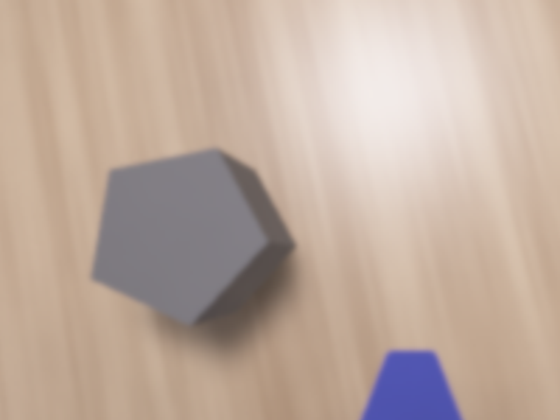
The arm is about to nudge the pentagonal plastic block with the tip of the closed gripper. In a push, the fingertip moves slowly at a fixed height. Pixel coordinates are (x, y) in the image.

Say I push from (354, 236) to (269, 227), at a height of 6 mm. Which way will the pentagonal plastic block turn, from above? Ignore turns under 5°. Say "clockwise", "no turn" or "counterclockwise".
no turn
